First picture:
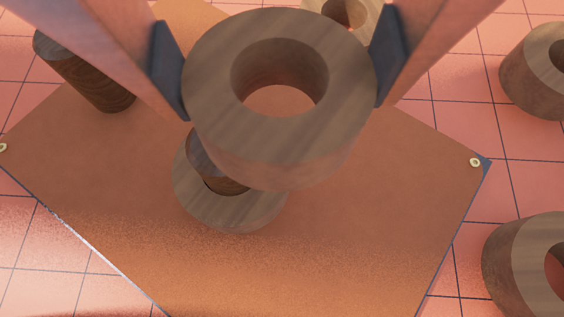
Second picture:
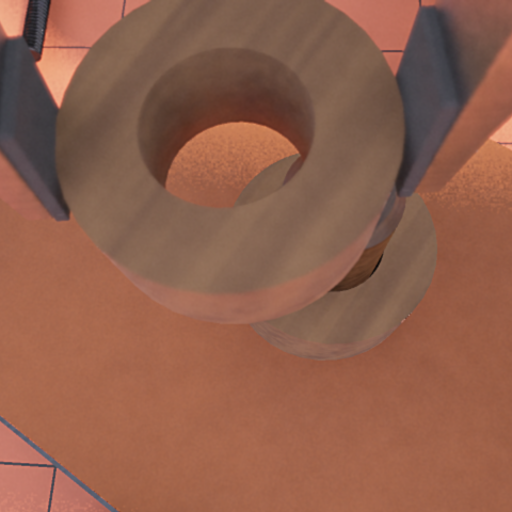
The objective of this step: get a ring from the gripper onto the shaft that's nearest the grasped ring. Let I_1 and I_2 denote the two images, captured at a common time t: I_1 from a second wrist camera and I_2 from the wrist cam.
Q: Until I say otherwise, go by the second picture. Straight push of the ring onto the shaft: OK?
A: No. Swing the ring's back end 3° away from the camera, pivoting on its lower end. Shift the ring 16.4 mm right and 5.2 mm away from the camera. Then guide it straight on.
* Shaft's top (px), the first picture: [218, 140]
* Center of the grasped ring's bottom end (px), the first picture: [278, 117]
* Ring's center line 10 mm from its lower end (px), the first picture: [279, 94]
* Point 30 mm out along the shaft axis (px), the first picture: [186, 73]
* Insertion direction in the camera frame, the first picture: [0.01, 0.37, 0.93]
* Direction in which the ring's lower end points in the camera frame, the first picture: [-0.02, 0.42, 0.91]
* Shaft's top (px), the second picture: [345, 188]
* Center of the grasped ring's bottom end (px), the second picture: [236, 186]
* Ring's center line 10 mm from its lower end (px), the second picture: [230, 152]
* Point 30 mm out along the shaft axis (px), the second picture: [383, 55]
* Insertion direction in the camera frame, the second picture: [0.05, 0.31, 0.95]
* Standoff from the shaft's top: 7.4 mm
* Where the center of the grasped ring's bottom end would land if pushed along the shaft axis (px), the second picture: [238, 208]
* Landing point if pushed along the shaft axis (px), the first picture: [279, 130]
